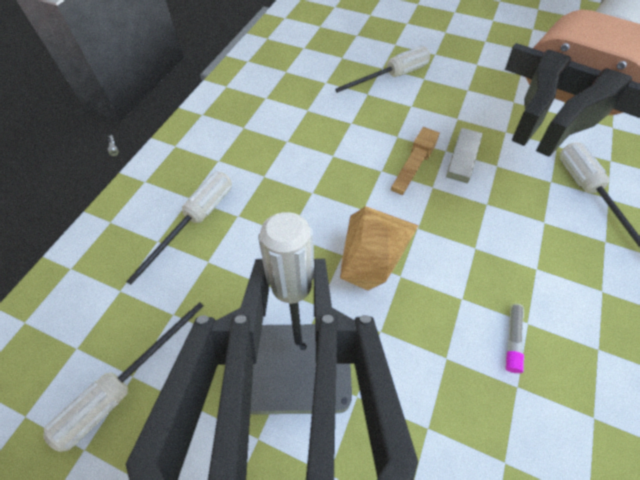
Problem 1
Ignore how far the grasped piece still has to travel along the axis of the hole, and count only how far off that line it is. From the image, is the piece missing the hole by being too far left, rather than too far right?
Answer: Yes

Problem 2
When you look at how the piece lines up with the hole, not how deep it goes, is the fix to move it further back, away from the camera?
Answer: Yes

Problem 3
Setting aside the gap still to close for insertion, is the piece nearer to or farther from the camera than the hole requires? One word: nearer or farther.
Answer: nearer

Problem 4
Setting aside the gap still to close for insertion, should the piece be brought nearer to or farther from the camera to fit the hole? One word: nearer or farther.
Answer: farther

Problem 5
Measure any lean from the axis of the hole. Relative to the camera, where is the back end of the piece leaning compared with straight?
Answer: Away from the camera

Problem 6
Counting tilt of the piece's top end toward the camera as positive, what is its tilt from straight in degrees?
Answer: -4.4°

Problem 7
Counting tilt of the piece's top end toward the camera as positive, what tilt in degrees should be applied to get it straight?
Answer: 4.4°
